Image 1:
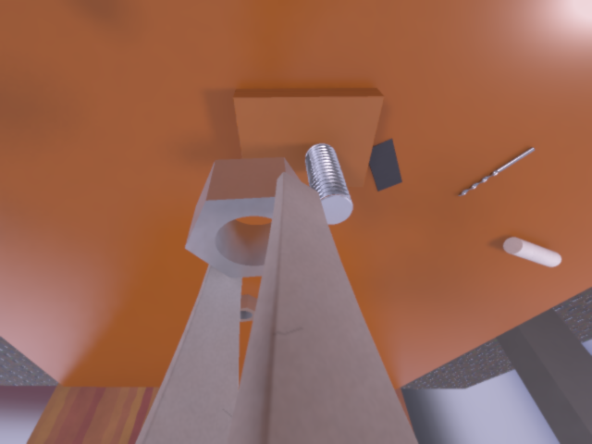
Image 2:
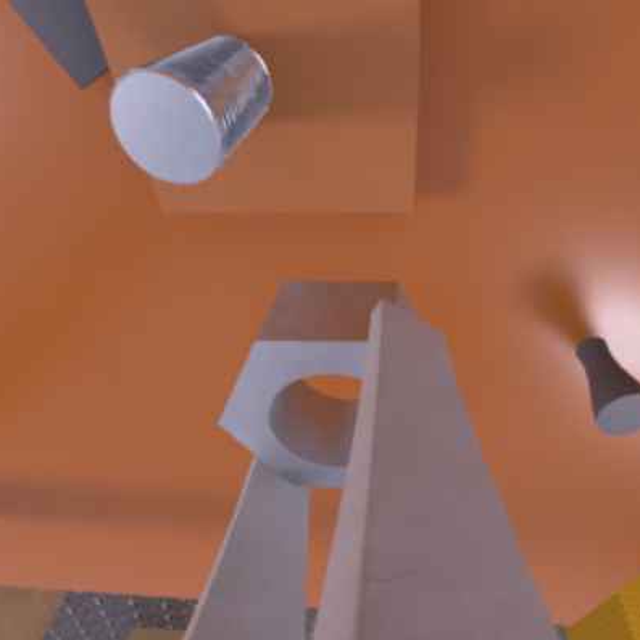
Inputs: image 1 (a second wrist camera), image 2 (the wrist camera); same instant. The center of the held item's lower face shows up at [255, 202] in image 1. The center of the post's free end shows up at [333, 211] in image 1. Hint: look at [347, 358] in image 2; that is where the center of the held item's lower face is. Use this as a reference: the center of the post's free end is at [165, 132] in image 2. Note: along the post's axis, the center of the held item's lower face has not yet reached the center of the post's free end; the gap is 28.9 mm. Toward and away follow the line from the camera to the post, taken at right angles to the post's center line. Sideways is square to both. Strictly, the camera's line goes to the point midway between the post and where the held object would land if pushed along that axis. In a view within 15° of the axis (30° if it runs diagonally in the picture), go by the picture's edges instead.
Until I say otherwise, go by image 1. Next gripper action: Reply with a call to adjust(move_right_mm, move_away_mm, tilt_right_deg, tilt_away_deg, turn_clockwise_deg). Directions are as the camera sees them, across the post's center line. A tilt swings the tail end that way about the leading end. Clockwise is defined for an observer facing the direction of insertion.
adjust(29.2, 34.2, -2, -2, 0)

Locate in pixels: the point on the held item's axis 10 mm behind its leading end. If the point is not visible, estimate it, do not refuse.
[255, 224]

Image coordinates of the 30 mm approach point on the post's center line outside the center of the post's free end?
[345, 260]

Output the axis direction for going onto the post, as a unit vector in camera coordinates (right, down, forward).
[-0.05, -0.69, 0.72]

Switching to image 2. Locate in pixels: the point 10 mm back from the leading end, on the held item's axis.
[341, 395]

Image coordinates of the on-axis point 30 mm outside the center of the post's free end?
[84, 190]

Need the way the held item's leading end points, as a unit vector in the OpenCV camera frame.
[0.01, -0.66, 0.75]

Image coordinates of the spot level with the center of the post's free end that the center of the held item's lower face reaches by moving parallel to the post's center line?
[355, 279]

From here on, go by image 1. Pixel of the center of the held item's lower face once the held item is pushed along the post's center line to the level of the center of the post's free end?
[260, 155]

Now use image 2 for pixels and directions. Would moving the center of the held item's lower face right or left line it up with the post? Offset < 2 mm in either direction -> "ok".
Left

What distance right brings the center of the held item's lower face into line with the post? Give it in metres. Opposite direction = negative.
-0.0443
